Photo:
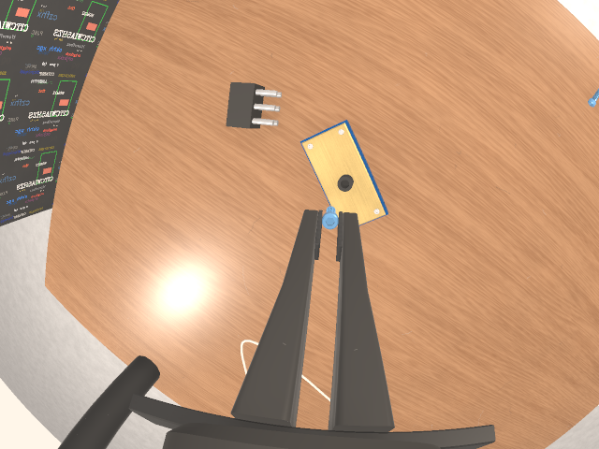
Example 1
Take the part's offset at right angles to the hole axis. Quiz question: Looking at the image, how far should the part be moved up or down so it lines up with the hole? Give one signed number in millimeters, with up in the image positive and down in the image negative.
+1.5 mm
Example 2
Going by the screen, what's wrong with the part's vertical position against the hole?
It's low
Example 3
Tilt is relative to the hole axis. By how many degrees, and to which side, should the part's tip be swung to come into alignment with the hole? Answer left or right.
7 degrees, right
